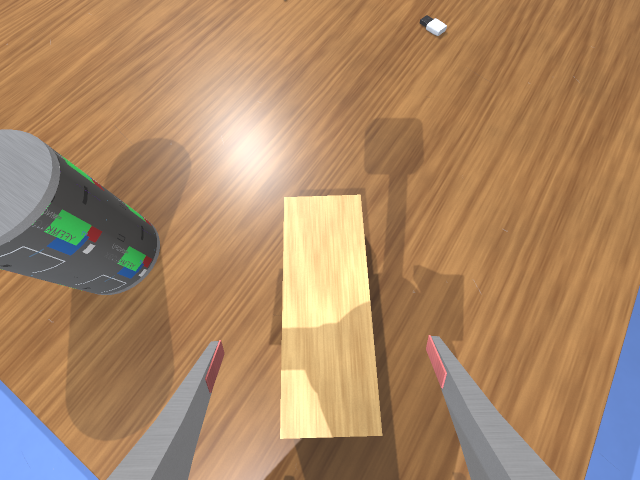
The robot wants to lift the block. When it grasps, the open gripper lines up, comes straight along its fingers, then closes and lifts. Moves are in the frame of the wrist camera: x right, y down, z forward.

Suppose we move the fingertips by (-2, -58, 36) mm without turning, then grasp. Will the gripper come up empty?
Yes.

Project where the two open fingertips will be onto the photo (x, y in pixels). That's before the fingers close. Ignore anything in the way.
(239, 233) and (403, 228)

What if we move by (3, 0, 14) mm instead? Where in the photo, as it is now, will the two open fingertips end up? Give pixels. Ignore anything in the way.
(236, 337) and (422, 333)

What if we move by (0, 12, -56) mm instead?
(163, 452) and (493, 445)

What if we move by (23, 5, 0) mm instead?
(269, 357) and (473, 352)

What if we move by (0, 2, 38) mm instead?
(242, 327) and (405, 324)
